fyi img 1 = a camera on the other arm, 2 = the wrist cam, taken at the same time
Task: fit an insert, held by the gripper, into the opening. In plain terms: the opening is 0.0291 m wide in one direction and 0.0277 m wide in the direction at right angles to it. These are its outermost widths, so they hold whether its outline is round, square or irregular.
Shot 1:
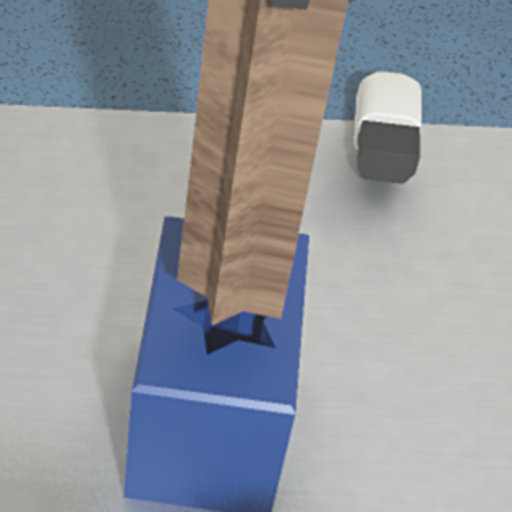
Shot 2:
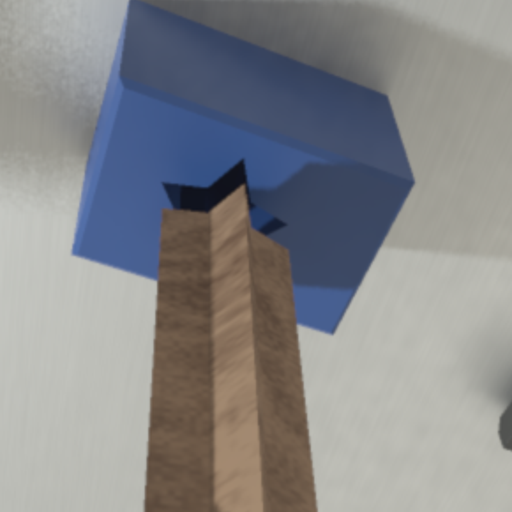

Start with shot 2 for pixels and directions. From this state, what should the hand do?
It's lined up and straight, so slide it straight in.
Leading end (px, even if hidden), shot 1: (235, 291)
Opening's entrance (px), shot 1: (230, 316)
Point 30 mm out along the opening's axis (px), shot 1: (245, 228)
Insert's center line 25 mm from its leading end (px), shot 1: (247, 214)
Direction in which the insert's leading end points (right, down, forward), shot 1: [-0.04, 0.60, 0.80]
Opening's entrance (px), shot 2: (218, 223)
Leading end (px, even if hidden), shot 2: (218, 245)
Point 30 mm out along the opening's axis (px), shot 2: (220, 300)
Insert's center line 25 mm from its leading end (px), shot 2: (219, 312)
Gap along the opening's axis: 9.2 mm
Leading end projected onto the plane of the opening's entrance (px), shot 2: (218, 223)
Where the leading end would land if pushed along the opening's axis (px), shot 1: (230, 316)
